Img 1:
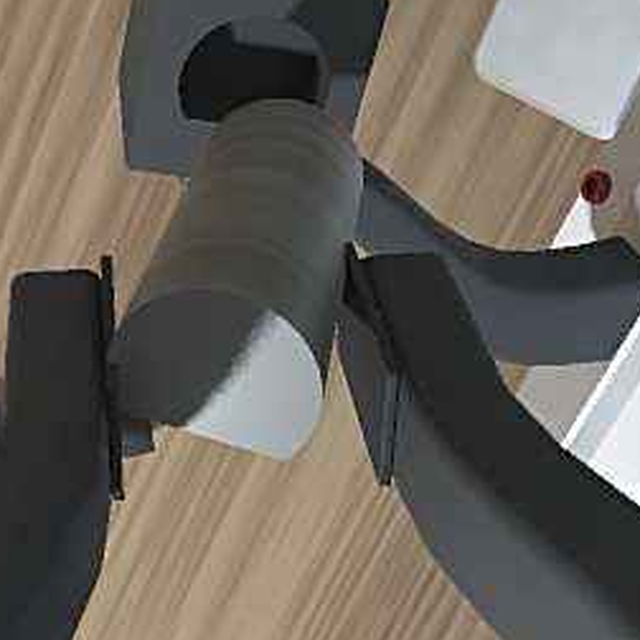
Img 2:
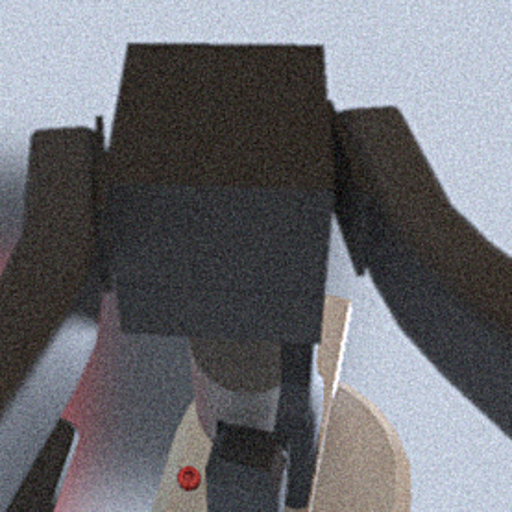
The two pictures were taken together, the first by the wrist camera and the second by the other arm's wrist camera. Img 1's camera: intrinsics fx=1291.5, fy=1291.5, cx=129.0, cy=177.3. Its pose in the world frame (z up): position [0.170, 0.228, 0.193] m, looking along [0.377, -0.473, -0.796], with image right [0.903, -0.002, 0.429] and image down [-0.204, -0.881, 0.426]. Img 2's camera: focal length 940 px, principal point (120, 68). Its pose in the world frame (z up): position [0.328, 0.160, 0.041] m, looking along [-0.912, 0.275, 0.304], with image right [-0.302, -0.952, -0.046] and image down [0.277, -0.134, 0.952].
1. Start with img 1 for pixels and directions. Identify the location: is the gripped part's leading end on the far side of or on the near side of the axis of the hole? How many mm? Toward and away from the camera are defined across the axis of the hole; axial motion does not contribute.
3.3 mm to the far side
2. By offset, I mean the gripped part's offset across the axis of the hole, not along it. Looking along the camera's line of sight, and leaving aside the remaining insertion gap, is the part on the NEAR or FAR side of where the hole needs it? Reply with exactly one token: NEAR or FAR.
FAR
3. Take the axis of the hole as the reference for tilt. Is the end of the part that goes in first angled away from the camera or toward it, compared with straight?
away
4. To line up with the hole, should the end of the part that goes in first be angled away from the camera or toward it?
toward
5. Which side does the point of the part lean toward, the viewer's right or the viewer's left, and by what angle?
The viewer's right, 14°
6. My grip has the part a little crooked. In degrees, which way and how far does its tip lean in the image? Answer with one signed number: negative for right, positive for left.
-14°
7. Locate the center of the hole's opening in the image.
(254, 87)
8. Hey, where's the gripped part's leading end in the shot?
(281, 174)
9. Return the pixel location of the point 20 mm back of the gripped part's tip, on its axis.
(247, 279)
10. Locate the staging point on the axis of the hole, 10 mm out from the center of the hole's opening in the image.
(268, 133)
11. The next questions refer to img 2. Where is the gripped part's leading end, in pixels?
(246, 333)
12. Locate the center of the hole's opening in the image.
(223, 260)
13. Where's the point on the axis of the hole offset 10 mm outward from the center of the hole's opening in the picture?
(224, 311)
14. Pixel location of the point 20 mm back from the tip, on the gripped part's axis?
(244, 379)
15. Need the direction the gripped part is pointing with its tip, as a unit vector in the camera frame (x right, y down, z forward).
[-0.10, -0.55, -0.83]
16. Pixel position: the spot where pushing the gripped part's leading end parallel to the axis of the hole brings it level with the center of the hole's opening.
(247, 272)
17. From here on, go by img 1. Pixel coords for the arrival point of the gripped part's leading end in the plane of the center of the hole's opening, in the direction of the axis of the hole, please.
(264, 115)
